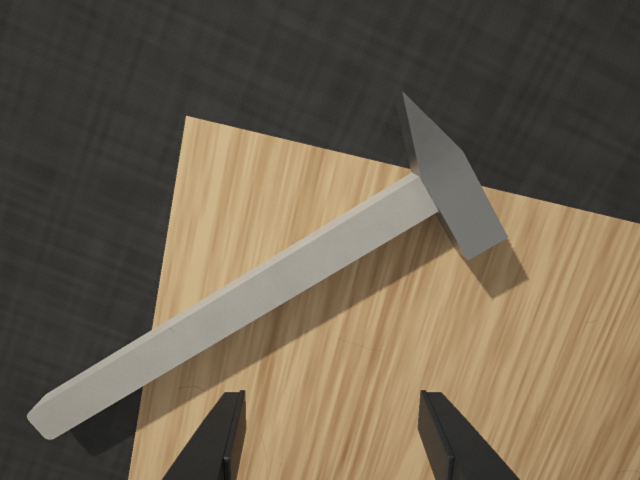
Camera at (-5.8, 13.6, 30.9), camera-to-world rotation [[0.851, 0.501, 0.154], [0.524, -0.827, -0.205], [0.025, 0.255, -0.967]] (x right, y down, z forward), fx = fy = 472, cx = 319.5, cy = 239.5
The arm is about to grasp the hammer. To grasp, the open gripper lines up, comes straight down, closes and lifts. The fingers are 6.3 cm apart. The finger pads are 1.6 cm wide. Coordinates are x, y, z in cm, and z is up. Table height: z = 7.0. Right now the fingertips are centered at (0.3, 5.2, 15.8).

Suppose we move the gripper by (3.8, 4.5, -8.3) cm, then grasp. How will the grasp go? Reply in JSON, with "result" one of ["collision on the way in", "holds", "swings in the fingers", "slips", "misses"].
{"result": "misses"}

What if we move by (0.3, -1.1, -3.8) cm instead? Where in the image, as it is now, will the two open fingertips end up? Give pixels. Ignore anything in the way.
(250, 380) and (391, 380)

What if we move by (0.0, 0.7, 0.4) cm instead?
(255, 400) and (433, 400)
